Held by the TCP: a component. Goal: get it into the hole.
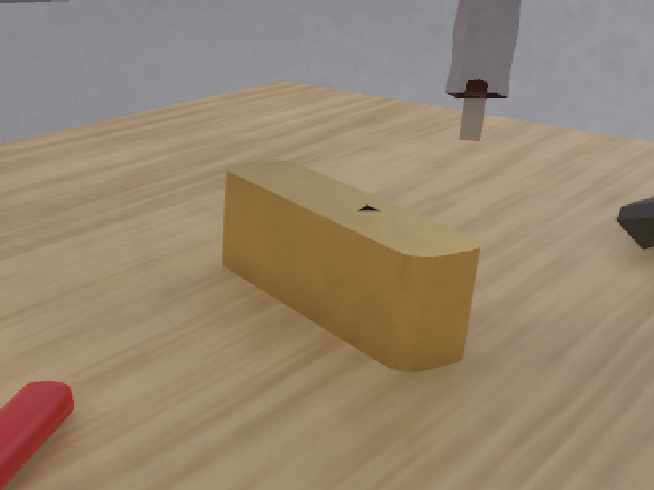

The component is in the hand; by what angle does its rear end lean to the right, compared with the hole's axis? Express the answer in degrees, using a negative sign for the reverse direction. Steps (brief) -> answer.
Leading end at (470, 139)
20 mm back along its center line: (483, 44)
If it were straight, that would be at (483, 44)
The difference has a component of 0.4 px to the left
At about 4.94 px/mm, that's 0.4 / 4.94 = 0.1 mm
Its rear end leans asin(0.1 / 20) = 0° that way
So: 0

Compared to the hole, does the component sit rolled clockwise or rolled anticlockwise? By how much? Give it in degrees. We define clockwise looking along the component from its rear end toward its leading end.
Unclear from this view: probably between 41 degrees clockwise and 6 degrees clockwise. I'd look again from closer, or from another side.

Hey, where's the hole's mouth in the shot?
(368, 209)

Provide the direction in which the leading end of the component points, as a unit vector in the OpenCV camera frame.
[-0.02, 0.91, 0.42]

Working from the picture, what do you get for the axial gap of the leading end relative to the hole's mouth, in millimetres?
16.9

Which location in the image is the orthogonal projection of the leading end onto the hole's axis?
(376, 134)

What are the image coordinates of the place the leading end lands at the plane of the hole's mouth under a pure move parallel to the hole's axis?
(459, 214)

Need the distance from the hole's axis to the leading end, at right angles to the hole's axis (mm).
20.1
